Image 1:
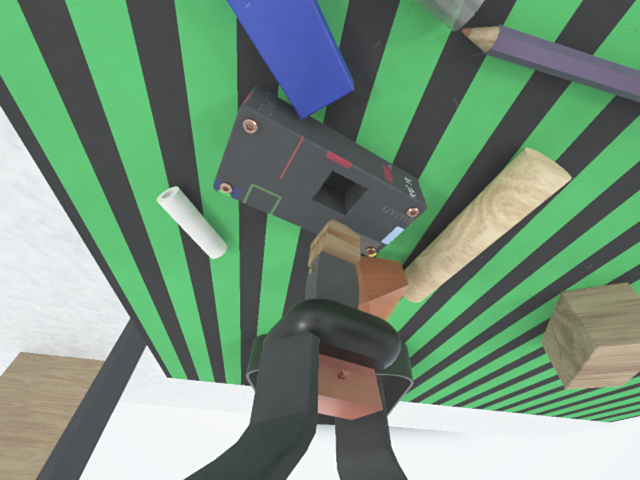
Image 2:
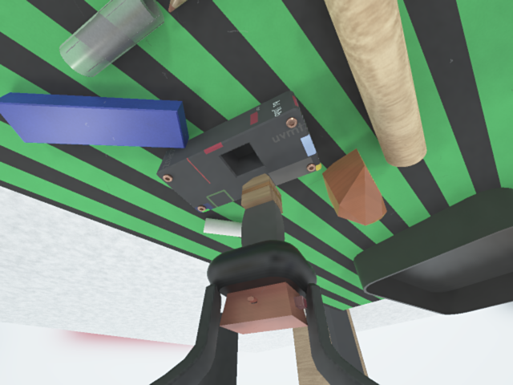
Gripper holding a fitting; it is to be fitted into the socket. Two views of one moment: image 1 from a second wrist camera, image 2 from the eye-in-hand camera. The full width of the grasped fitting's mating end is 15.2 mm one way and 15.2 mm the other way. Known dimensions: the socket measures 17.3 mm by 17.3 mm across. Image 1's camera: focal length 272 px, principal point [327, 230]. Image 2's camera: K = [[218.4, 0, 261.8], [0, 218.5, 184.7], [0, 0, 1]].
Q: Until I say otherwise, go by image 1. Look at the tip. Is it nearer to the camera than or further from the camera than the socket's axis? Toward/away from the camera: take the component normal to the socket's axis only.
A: further

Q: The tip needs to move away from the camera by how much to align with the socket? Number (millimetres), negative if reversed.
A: -13

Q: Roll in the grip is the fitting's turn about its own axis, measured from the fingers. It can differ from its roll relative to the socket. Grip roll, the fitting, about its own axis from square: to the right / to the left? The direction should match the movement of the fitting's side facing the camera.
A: left

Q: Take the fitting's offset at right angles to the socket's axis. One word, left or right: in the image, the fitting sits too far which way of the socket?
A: left

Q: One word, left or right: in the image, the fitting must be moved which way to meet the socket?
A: right

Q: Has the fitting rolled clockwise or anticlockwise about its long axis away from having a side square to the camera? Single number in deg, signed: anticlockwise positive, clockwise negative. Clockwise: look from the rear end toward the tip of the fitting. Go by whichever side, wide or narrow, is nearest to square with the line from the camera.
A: -29
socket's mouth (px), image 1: [339, 195]
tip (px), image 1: [335, 227]
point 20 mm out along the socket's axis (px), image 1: [339, 228]
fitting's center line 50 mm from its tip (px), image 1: [330, 334]
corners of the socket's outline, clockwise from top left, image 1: [332, 172], [367, 190], [345, 216], [312, 200]
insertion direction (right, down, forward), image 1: [0.03, -0.70, 0.71]
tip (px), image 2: [262, 179]
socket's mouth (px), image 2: [242, 161]
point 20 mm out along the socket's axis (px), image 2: [241, 187]
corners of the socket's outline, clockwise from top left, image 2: [220, 156], [249, 143], [263, 166], [237, 177]
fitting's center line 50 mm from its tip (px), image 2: [263, 267]
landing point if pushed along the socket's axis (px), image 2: [261, 172]
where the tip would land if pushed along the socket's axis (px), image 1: [335, 218]
